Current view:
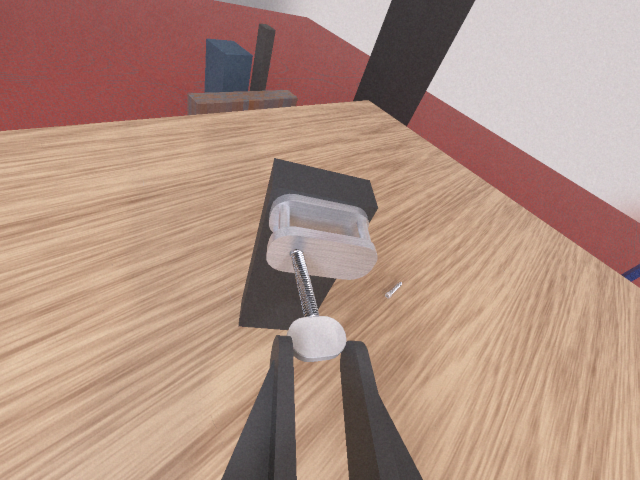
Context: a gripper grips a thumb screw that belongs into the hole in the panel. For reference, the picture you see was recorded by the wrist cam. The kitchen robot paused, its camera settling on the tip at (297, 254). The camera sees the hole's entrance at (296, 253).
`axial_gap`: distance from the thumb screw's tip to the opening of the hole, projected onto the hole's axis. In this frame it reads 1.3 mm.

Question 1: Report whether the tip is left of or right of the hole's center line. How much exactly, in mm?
Right, 0.2 mm

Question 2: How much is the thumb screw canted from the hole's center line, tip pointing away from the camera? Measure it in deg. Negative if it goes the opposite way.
-1

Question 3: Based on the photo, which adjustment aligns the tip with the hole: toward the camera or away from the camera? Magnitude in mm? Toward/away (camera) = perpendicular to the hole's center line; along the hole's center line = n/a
Away, 1.2 mm

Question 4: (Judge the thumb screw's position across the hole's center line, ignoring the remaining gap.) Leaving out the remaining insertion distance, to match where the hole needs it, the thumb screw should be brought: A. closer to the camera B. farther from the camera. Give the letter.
B

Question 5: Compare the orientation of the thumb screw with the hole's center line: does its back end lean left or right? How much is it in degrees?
Right, 9 deg

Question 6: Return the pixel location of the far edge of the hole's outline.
(296, 258)

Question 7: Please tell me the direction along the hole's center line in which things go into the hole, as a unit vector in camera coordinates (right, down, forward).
[-0.07, -0.73, 0.68]

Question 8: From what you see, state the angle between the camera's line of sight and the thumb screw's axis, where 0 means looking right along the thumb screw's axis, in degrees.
52 deg

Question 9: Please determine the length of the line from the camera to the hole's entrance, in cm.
13.4 cm

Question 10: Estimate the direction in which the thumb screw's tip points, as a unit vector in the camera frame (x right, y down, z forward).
[-0.23, -0.73, 0.64]

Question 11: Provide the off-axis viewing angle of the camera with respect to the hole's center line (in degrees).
50 deg

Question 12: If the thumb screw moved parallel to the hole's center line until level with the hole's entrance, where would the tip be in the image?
(297, 252)

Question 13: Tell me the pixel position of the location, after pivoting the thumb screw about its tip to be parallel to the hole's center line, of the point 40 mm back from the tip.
(298, 340)
